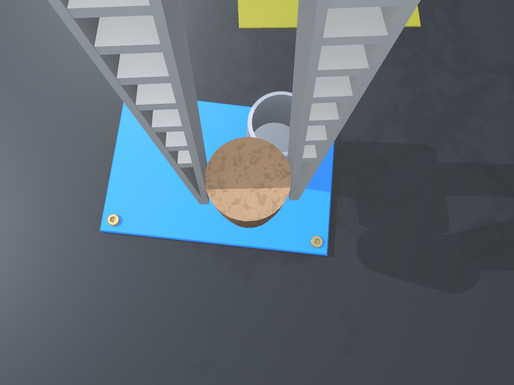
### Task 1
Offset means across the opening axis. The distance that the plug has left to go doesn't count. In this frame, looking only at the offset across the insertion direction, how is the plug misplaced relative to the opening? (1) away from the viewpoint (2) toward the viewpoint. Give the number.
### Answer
2
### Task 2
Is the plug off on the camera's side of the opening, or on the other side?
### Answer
the camera's side
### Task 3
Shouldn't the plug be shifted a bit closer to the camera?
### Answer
No
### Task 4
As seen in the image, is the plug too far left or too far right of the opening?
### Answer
Too far left
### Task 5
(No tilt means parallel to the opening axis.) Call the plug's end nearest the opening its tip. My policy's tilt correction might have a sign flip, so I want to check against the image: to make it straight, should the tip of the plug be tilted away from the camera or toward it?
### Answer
The tip should be tilted toward the camera.
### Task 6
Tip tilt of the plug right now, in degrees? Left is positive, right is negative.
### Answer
-2.4°
